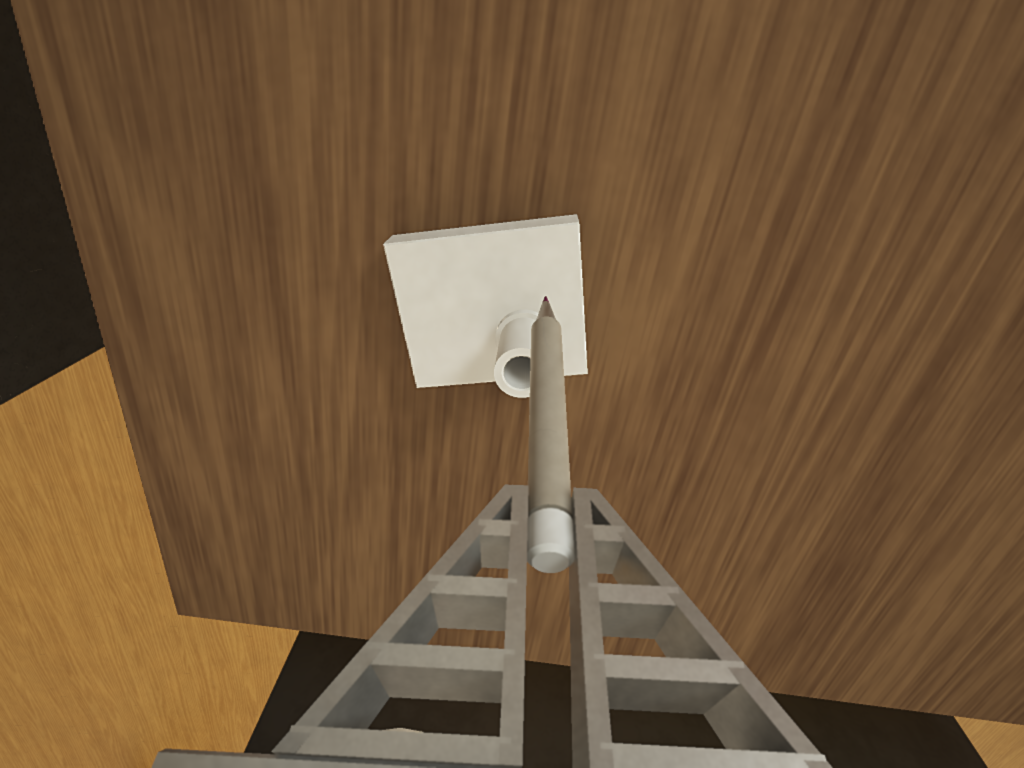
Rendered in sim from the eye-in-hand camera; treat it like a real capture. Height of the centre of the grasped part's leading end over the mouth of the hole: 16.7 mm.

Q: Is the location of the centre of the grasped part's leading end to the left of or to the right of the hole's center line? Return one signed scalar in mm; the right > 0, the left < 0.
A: 7
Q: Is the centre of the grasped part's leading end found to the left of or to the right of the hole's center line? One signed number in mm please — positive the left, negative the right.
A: -7
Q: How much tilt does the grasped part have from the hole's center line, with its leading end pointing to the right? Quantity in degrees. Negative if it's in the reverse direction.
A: -1
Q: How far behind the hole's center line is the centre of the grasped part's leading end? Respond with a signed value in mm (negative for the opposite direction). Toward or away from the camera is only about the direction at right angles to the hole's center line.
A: -35
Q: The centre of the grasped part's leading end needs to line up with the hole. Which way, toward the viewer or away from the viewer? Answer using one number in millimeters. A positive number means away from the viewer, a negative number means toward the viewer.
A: 35
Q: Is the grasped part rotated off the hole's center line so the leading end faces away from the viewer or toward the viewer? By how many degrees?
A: 10° toward
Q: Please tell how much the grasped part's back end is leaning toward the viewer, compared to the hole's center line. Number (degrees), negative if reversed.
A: -10
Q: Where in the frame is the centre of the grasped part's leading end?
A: (545, 297)
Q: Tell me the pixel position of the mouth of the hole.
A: (521, 373)
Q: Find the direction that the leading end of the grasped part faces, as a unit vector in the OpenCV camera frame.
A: [0.04, -0.64, 0.77]
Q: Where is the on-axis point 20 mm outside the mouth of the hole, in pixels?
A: (519, 400)
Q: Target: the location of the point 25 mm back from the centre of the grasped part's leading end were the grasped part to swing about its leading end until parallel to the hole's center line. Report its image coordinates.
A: (546, 327)
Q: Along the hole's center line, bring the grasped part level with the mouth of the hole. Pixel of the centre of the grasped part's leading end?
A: (545, 281)
